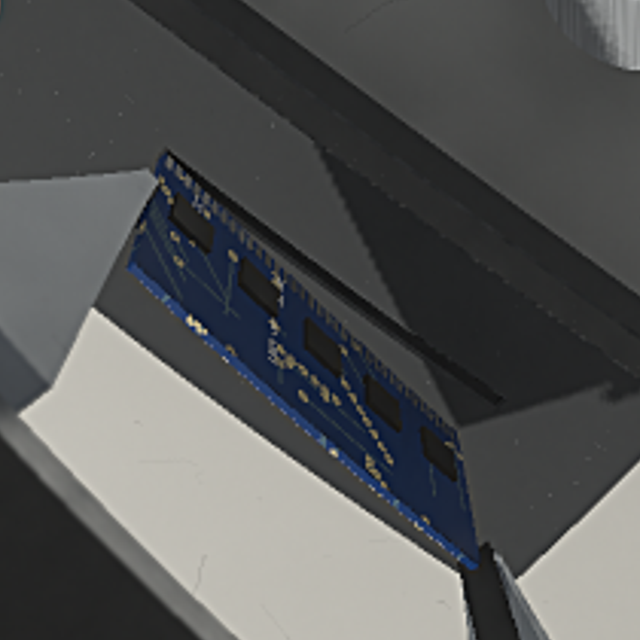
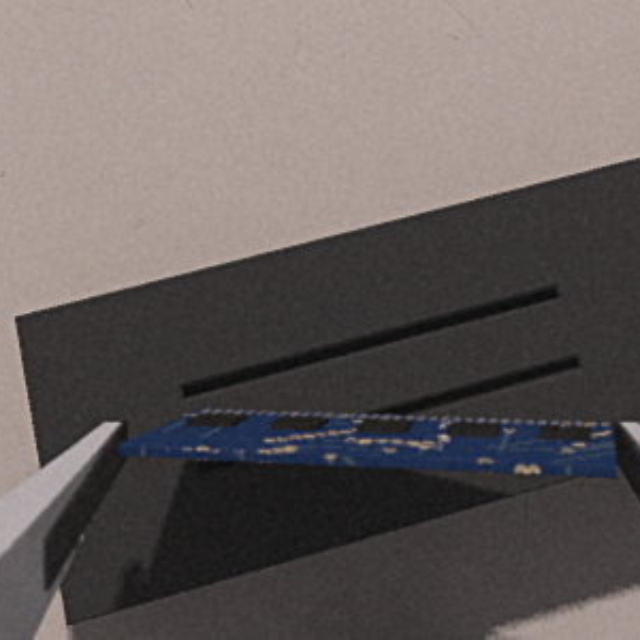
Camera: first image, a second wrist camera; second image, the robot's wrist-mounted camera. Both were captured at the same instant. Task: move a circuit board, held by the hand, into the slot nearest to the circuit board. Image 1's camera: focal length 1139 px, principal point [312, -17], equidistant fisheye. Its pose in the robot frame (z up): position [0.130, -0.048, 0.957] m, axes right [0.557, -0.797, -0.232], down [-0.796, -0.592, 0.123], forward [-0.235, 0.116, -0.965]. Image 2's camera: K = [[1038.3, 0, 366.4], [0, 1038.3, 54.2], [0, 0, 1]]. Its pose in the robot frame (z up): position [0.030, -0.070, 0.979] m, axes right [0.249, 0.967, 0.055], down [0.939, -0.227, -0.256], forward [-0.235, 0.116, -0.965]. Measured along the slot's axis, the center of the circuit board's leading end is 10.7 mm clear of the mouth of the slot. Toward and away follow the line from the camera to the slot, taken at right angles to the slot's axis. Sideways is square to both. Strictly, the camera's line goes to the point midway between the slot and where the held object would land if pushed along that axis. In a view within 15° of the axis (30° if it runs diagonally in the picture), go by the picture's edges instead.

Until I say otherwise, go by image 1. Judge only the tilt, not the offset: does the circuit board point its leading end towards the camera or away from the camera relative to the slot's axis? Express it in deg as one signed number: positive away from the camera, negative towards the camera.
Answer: -1
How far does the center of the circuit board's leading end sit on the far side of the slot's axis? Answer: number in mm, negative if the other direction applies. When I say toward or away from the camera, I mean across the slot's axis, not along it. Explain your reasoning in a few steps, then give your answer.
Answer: Leading end at [317, 306], slot at [331, 282]
Gap along the axis ≈ 10.7 mm
Pushed straight in, it lands at [331, 282]
Its miss has a component of 0.5 px towards the camera
Scale that way ≈ 5.33 px/mm
Offset = 0.5 / 5.33 = 0.1 mm
Answer: -0.1
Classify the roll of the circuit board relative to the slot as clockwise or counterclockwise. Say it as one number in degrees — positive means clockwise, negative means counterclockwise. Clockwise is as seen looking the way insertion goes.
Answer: 15
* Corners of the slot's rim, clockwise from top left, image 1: [171, 154], [497, 396], [490, 404], [165, 163]
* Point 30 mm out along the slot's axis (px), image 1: [286, 358]
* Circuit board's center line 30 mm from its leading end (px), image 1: [318, 420]
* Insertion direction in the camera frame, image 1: [0.23, -0.12, 0.96]
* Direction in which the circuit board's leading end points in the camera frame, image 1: [0.00, -0.27, 0.96]
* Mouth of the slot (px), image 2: [392, 414]
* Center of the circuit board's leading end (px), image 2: [397, 420]
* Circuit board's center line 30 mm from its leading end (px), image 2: [359, 455]
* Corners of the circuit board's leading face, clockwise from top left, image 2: [207, 408], [602, 422], [602, 432], [207, 418]
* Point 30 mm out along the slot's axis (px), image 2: [408, 429]
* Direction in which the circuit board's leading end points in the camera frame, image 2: [0.21, 0.17, 0.96]
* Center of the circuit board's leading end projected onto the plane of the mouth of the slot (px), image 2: [392, 415]
